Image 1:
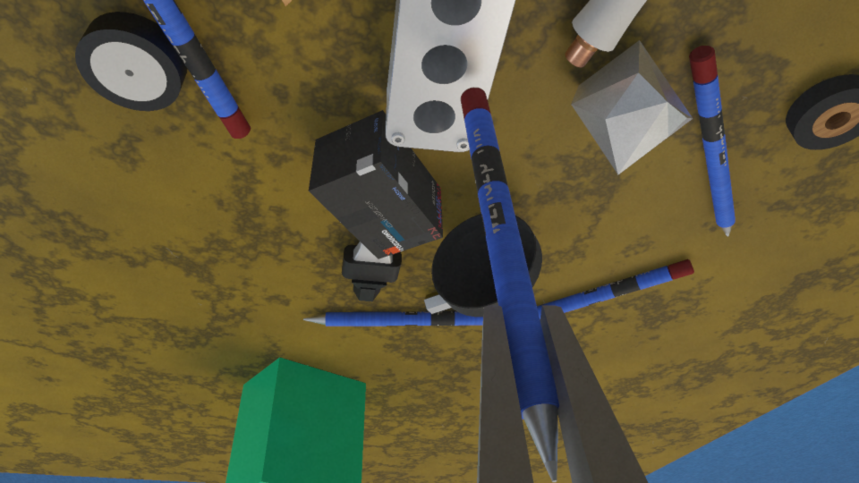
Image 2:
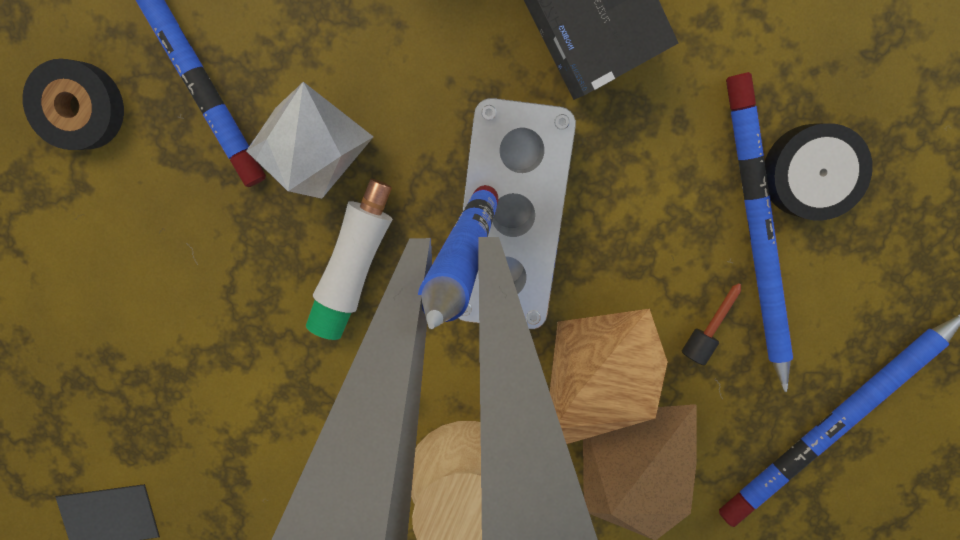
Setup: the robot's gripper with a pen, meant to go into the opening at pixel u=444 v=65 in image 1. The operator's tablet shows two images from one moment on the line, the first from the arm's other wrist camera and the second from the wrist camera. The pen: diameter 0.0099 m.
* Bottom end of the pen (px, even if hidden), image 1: (473, 96)
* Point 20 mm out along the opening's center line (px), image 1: (446, 99)
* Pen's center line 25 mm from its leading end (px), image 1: (482, 139)
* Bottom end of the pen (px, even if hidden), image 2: (485, 197)
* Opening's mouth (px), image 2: (513, 215)
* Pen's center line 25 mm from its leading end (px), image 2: (480, 209)
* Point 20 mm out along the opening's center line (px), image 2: (514, 221)
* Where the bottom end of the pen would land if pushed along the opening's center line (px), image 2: (485, 195)
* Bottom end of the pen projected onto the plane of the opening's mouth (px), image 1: (471, 82)
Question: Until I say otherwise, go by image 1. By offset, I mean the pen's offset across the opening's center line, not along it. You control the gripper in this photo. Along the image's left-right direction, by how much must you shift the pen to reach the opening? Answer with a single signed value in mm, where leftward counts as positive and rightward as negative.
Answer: +9.7 mm
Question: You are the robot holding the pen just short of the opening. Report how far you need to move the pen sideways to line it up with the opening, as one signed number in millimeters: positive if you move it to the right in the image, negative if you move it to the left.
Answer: -9.7 mm
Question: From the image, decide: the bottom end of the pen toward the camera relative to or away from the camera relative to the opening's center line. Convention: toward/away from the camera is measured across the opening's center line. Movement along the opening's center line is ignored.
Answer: Away
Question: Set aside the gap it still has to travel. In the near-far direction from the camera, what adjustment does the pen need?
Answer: Move it nearer the camera.
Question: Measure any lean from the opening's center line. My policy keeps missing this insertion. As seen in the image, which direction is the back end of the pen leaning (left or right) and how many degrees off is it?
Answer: Right, 3 degrees
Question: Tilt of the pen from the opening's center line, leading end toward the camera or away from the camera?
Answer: Away
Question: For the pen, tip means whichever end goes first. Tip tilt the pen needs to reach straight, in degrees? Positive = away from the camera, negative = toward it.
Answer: -3°
